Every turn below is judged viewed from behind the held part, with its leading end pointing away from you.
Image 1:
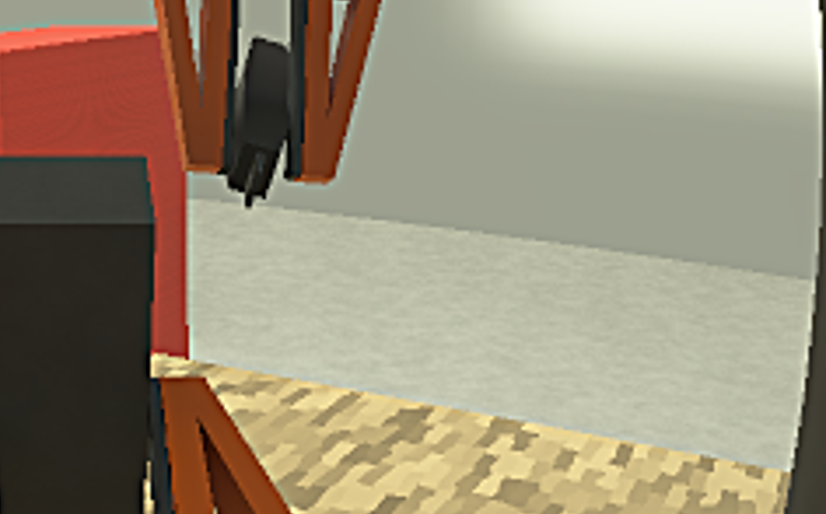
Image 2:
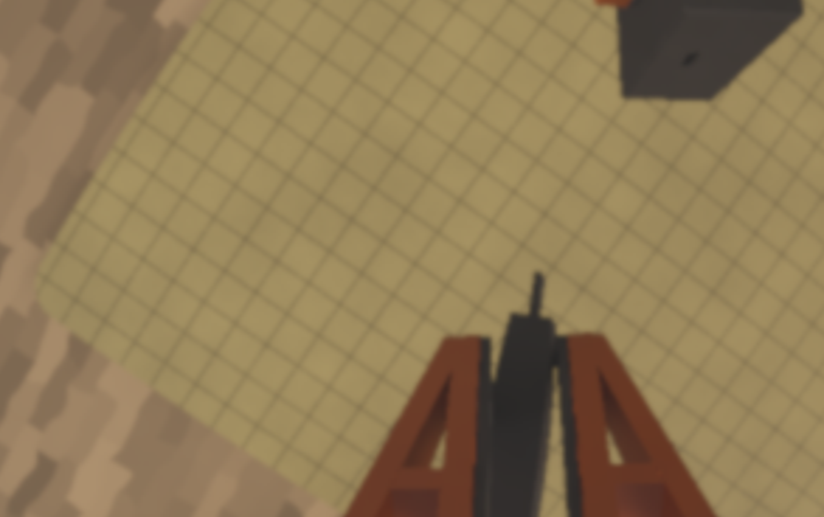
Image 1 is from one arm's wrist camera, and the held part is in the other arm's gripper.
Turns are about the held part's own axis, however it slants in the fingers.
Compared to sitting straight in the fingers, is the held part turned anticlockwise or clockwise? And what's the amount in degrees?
anticlockwise, 7°
